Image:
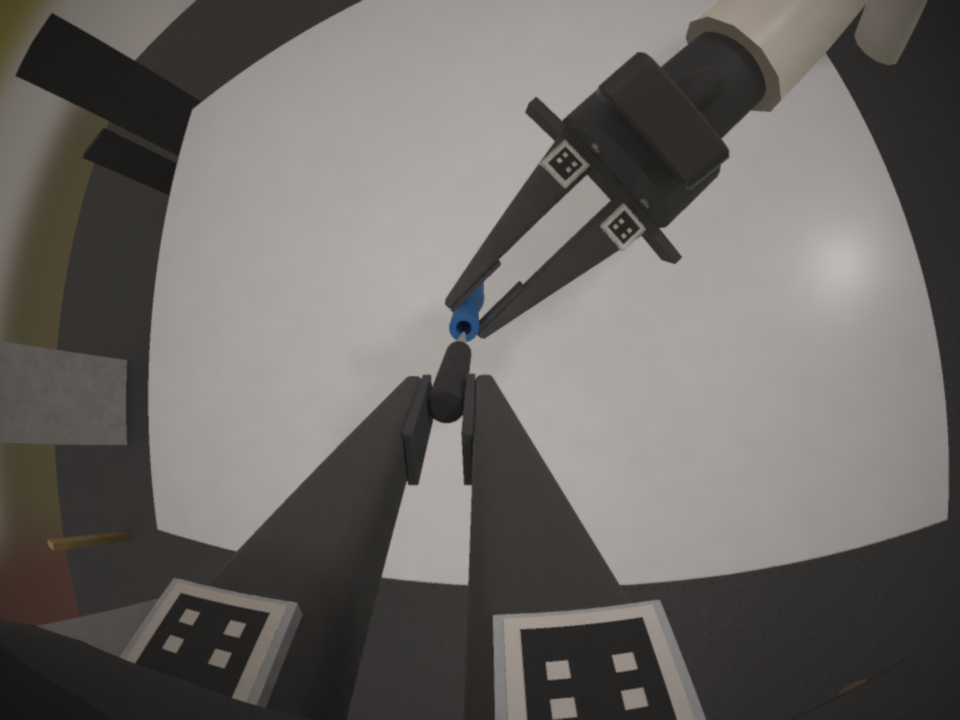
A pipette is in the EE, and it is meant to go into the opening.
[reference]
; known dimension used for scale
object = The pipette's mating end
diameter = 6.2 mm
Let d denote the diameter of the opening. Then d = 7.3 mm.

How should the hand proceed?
Tilt the pipette's rear end 5° down in the image, pivoting on its tip. Move the pipette 2.3 mm up in the image. Then slide it straight in.
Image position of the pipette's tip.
(463, 333)
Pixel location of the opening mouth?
(463, 328)
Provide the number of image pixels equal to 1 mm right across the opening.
2.2
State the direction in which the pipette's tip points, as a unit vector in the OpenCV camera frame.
[0.01, -0.24, 0.97]
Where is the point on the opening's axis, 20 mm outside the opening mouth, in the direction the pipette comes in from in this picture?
(461, 339)
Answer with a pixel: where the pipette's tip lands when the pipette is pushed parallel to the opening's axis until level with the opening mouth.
(463, 332)
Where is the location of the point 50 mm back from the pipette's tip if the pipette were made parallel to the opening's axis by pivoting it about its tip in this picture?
(458, 369)
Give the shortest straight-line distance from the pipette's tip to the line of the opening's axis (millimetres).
2.3 mm
